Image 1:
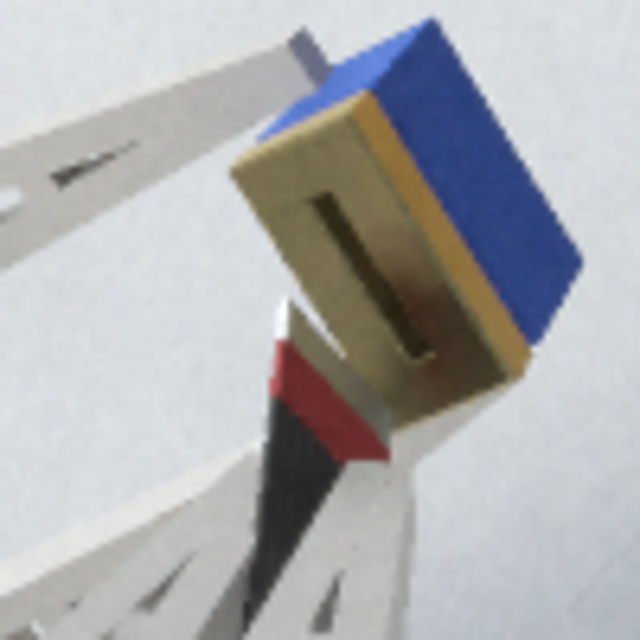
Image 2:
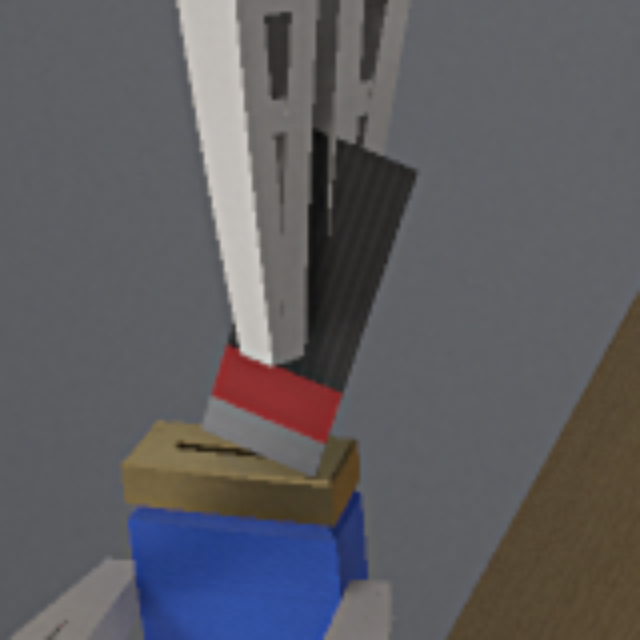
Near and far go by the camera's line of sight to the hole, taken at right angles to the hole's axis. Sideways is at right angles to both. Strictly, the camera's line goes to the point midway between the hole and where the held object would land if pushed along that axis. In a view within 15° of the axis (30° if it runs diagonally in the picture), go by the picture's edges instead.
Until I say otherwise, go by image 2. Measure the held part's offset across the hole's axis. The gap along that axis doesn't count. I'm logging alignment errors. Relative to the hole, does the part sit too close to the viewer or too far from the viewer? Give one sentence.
It sits too close to the viewer.
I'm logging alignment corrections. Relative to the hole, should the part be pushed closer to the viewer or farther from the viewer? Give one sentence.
It should be pushed farther from the viewer.
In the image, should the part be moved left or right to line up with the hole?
Left
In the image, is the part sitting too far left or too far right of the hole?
Right
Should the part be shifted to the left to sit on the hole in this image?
Yes
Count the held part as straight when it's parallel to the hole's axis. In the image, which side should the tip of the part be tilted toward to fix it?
Right
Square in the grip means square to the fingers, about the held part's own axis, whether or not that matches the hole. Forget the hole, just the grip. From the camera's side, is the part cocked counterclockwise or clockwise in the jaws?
counterclockwise
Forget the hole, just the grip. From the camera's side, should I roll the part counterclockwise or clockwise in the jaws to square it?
clockwise
